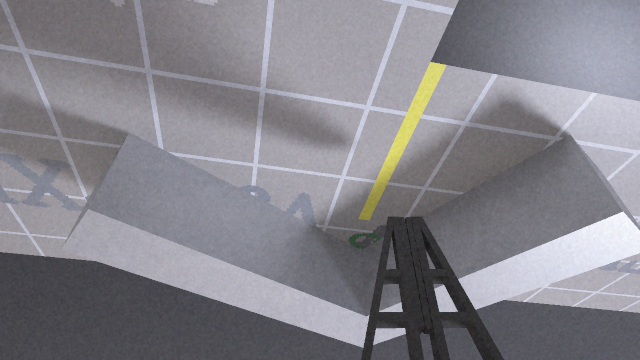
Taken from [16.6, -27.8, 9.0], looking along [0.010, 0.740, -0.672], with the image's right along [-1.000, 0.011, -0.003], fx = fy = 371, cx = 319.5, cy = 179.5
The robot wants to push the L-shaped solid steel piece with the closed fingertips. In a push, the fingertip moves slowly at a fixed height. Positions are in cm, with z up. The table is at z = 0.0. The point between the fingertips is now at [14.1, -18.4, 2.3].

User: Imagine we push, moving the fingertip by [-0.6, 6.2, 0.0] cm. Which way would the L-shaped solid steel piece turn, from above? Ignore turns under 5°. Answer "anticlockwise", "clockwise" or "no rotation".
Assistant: clockwise
